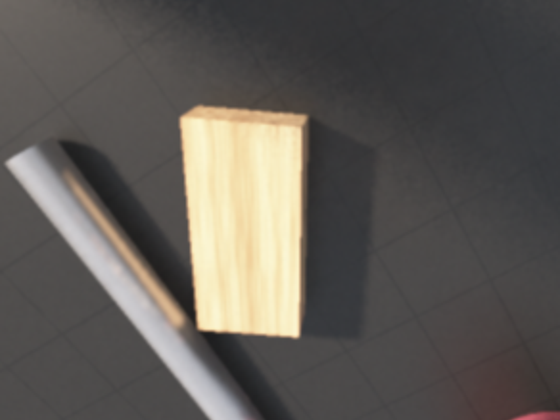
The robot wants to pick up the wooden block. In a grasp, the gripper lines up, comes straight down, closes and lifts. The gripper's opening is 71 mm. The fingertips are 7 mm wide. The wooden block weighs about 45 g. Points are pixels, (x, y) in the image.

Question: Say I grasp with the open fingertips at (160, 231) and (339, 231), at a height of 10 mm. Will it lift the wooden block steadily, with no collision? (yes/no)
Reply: yes
